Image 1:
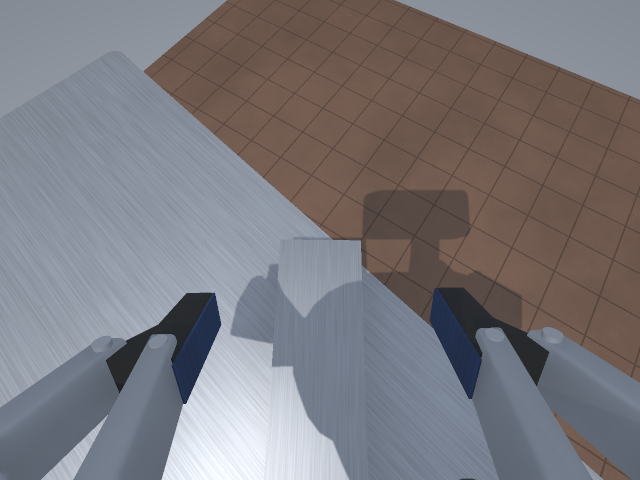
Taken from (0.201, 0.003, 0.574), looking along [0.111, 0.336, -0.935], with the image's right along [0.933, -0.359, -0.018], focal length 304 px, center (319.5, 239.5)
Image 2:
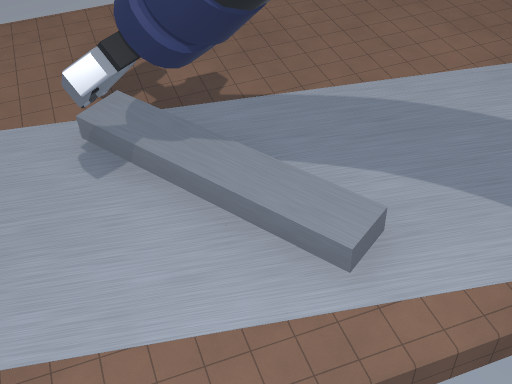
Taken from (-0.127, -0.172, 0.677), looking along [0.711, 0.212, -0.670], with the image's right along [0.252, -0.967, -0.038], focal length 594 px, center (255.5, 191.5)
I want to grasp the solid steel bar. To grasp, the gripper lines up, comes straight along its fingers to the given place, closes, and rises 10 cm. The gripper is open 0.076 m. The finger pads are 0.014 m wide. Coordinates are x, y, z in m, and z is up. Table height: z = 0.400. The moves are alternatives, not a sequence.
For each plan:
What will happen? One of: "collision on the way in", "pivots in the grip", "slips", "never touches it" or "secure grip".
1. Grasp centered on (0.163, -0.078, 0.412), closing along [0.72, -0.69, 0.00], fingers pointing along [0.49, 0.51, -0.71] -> slips
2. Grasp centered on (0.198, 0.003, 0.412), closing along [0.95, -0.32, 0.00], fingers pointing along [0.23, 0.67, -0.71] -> pivots in the grip
